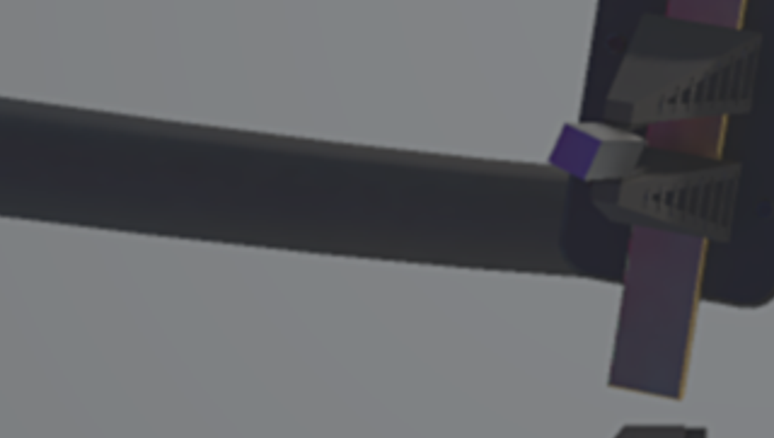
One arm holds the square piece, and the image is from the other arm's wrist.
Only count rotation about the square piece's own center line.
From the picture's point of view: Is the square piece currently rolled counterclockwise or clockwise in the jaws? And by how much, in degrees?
15 deg clockwise
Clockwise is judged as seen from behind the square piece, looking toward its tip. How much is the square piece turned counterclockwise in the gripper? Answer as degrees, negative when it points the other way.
+15
